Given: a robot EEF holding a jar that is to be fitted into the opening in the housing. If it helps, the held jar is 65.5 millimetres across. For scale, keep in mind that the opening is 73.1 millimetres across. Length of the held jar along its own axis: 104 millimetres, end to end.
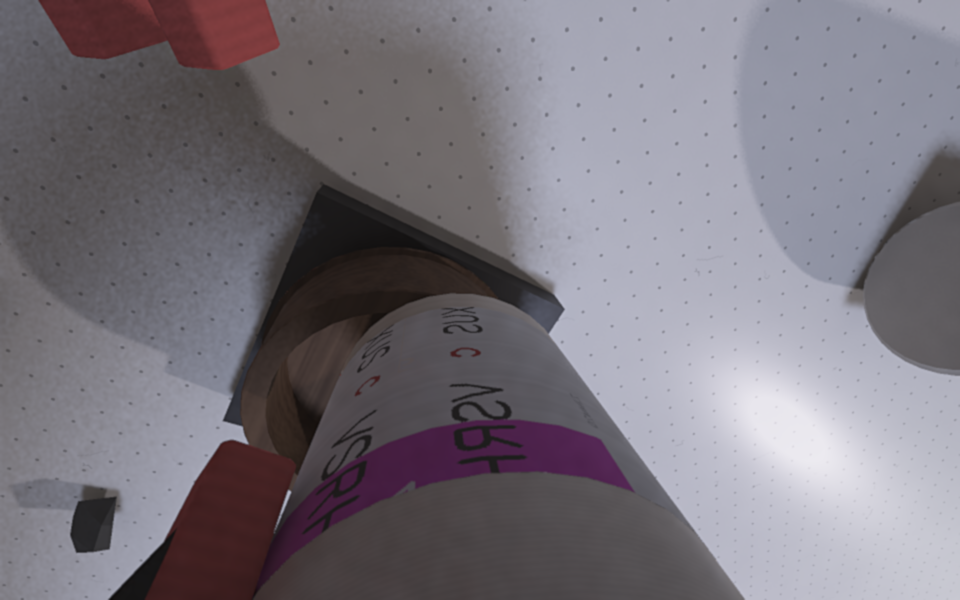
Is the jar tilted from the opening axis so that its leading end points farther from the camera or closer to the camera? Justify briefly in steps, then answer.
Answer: Leading end at x=456, y=402
50 mm back along its center line: x=474, y=542
If it were straight, that would be at x=484, y=571
The difference has a component of 27.5 px closer to the camera
At about 3.61 px/mm, that's 27.5 / 3.61 = 7.6 mm
Its tail end leans asin(7.6 / 50) = 9° that way, so its leading end points farther from the camera
So: farther
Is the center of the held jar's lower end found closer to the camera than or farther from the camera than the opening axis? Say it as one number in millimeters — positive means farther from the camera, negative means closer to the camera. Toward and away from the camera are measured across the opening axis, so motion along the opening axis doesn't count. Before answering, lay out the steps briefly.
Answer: Leading end at x=456, y=402, opening at x=392, y=418
Gap along the axis ≈ 9.1 mm
Pushed straight in, it lands at x=453, y=383
Its miss has a component of 29.8 px closer to the camera
Scale that way ≈ 2.64 px/mm
Offset = 29.8 / 2.64 = 11.3 mm
So: -11.3
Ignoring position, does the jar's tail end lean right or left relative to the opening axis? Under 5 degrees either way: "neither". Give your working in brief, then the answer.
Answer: Leading end at x=456, y=402
50 mm back along its center line: x=474, y=542
If it were straight, that would be at x=484, y=571
The difference has a component of 9.5 px left
At about 5.51 px/mm, that's 9.5 / 5.51 = 1.7 mm
Its tail end leans asin(1.7 / 50) = 2° that way, so its leading end points right
So: neither
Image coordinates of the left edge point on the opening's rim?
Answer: x=267, y=429
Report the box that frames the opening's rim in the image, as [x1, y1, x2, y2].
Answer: [265, 312, 508, 503]
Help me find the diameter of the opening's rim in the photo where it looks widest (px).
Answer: 244 px
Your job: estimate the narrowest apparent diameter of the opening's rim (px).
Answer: 189 px
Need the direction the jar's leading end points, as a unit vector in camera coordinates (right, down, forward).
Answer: [-0.12, -0.29, 0.95]
